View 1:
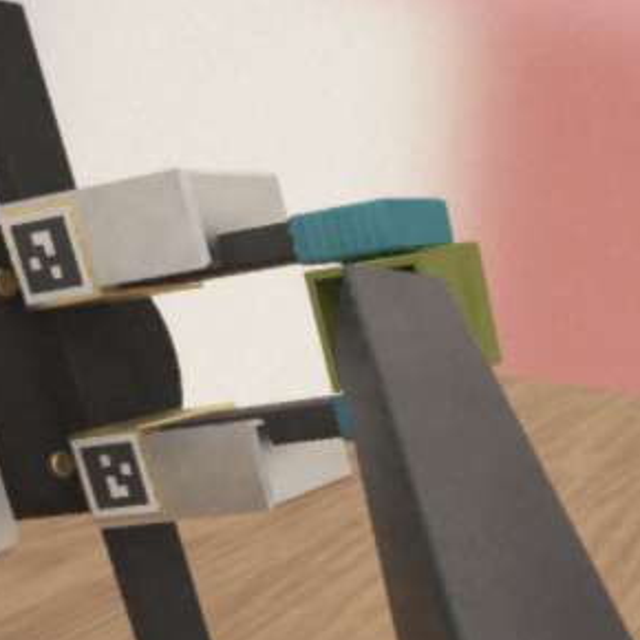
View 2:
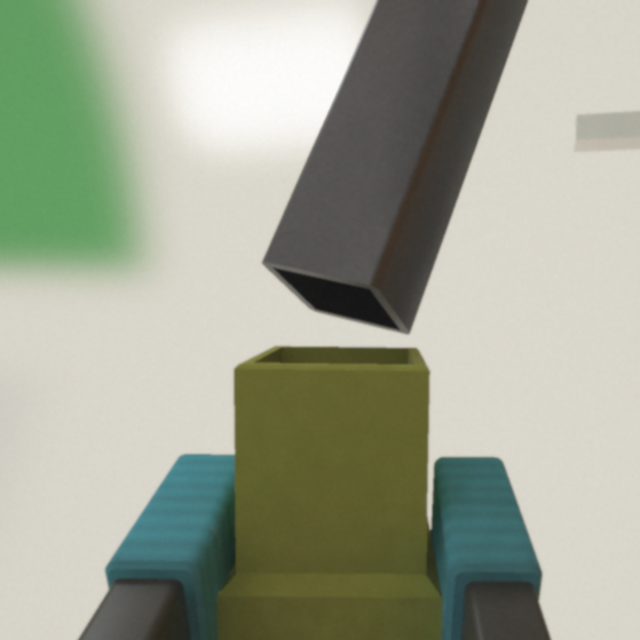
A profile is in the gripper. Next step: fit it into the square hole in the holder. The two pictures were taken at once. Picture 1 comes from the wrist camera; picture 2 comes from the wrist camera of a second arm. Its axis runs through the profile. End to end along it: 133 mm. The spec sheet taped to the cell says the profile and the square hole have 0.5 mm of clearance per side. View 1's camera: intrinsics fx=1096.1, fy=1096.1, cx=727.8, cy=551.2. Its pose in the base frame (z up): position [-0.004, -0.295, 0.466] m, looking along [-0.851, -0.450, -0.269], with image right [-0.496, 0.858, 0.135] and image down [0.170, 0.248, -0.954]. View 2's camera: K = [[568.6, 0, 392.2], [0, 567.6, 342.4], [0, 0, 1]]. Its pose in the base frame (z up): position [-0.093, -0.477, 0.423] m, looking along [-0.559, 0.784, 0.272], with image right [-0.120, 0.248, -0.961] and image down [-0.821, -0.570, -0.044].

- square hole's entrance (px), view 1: [376, 324]
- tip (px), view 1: [391, 319]
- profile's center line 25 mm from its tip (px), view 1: [413, 381]
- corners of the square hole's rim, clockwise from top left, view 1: [313, 279], [414, 263], [437, 367], [338, 382]
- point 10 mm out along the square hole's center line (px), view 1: [355, 328]
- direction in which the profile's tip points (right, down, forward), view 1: [-0.36, -0.50, 0.79]
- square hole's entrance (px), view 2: [340, 354]
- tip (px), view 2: [339, 300]
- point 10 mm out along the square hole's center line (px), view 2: [340, 265]
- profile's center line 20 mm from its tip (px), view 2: [394, 160]
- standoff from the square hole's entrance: 6 mm
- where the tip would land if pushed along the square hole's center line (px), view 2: [339, 350]
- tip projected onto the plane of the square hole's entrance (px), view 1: [402, 316]
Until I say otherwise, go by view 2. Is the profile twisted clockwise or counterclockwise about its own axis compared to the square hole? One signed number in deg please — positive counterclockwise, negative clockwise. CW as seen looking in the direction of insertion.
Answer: -21
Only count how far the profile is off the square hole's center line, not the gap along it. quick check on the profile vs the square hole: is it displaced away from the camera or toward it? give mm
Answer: away from the camera, 4 mm
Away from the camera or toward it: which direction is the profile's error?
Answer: Away from the camera.
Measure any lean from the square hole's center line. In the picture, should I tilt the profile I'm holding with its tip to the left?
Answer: No
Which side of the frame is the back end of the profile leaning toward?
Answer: Right
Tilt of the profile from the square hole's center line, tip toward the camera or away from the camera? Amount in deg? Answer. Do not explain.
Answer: 18 degrees toward
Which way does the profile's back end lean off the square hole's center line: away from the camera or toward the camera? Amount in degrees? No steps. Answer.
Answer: 18 degrees away
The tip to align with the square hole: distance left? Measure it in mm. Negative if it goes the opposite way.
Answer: 0
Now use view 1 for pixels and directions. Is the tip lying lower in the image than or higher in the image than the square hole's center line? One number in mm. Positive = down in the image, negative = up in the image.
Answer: 0
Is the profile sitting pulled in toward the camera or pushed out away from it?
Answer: Pulled in toward the camera, 4 mm.
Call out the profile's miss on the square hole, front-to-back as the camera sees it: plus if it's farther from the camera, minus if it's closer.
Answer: -4 mm
